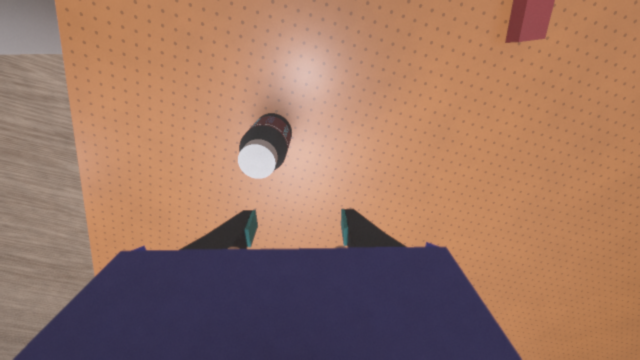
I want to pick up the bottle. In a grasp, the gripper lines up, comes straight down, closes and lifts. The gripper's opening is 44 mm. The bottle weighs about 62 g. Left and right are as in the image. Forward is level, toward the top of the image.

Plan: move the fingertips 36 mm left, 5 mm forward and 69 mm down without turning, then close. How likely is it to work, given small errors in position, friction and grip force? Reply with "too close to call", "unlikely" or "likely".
too close to call

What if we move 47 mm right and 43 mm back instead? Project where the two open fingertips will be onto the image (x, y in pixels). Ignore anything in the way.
(343, 276) and (415, 275)

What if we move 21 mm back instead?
(261, 248) and (339, 247)

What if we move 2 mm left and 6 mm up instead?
(250, 224) and (337, 223)

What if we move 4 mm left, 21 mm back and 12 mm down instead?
(258, 234) and (331, 233)

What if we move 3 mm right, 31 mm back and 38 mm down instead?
(277, 222) and (338, 221)

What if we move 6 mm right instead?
(268, 217) and (351, 216)

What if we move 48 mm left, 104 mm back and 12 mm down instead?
(212, 322) and (270, 321)

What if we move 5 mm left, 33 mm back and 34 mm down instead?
(265, 228) and (327, 227)
